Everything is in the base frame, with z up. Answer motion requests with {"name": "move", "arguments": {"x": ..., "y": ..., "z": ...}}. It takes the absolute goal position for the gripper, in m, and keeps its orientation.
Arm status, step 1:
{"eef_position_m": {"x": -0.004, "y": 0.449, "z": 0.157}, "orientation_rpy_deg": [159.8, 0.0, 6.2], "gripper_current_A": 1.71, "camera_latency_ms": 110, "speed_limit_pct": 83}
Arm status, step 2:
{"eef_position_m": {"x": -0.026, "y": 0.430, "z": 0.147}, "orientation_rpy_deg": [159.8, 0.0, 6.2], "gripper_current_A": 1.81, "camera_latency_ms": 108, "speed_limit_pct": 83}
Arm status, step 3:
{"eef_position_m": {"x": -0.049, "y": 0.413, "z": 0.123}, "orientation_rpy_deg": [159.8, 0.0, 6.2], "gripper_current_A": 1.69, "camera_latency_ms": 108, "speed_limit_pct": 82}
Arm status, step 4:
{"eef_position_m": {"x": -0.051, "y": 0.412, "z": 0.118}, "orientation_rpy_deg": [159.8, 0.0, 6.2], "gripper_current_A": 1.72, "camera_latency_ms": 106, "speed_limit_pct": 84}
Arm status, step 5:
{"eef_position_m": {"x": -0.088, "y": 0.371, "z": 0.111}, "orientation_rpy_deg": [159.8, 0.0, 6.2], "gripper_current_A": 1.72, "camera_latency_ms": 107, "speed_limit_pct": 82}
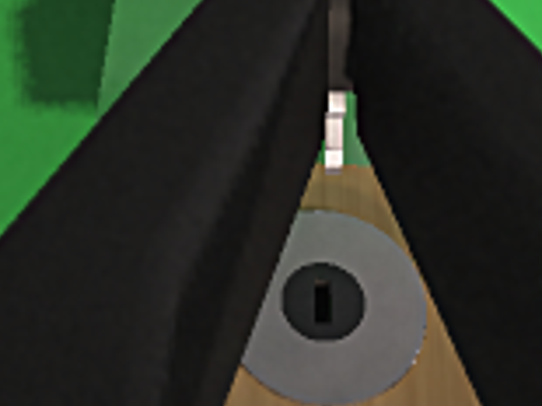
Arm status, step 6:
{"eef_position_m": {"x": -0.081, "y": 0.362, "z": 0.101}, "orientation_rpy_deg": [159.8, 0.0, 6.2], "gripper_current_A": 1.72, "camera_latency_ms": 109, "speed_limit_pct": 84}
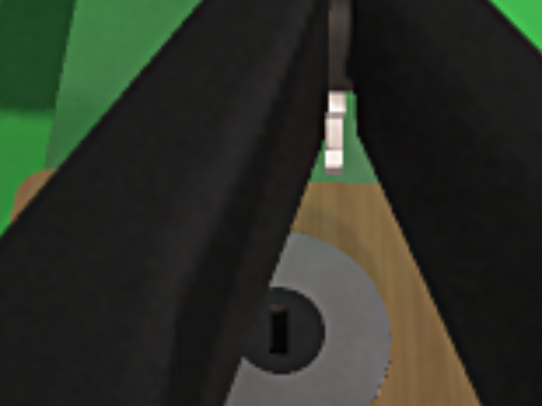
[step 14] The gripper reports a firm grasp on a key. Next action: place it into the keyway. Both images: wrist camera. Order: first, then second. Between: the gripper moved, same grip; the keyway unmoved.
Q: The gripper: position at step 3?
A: {"x": -0.049, "y": 0.413, "z": 0.123}

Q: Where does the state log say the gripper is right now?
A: {"x": -0.081, "y": 0.362, "z": 0.101}
